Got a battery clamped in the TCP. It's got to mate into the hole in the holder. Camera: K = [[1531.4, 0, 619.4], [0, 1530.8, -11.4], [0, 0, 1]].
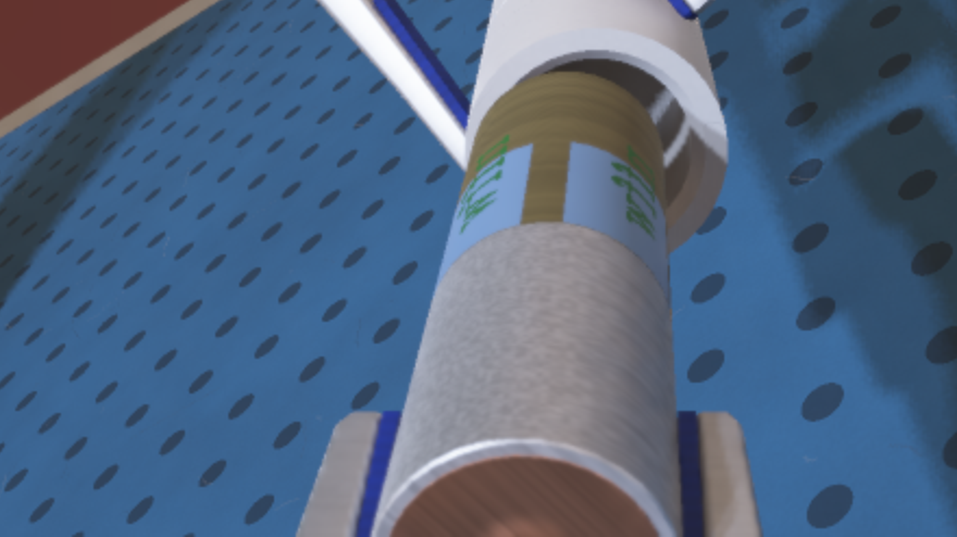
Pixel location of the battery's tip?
(567, 160)
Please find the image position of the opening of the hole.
(596, 154)
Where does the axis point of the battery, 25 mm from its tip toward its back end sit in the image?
(557, 265)
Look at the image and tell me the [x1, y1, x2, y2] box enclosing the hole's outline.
[499, 63, 692, 242]
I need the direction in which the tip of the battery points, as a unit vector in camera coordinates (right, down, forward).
[0.01, -0.29, 0.96]
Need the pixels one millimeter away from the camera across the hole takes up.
8.3
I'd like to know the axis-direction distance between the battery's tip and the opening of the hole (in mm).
4.0
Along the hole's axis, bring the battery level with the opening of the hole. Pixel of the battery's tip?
(568, 147)
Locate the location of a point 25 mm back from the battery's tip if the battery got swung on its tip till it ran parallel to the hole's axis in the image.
(564, 259)
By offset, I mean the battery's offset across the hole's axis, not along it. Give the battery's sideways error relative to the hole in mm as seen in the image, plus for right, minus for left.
-3.1 mm
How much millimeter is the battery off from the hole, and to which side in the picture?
3.1 mm to the left
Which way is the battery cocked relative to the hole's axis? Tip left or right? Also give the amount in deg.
2 degrees right
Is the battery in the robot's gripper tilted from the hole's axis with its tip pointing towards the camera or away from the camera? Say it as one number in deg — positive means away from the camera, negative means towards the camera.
-1
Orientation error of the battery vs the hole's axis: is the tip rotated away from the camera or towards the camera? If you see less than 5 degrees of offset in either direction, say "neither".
neither
